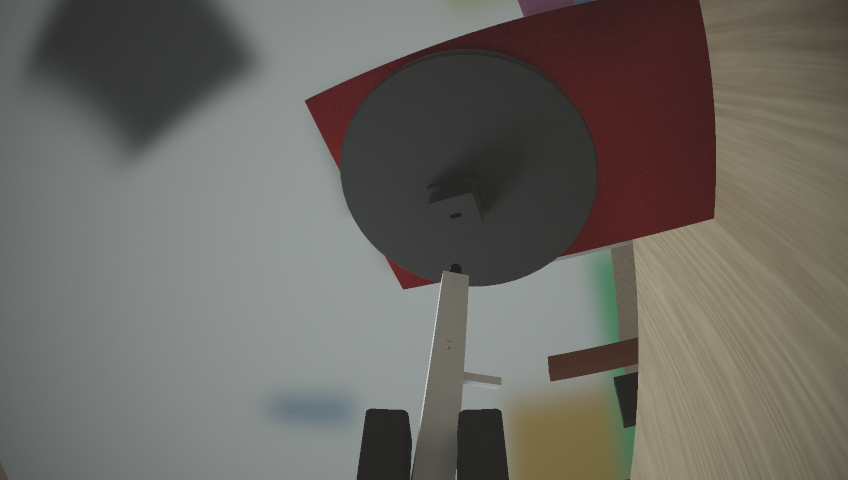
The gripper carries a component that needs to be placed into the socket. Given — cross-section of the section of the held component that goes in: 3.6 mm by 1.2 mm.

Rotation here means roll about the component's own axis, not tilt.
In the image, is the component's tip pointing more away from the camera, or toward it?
away
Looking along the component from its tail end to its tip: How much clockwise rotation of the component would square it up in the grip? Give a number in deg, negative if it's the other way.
-10
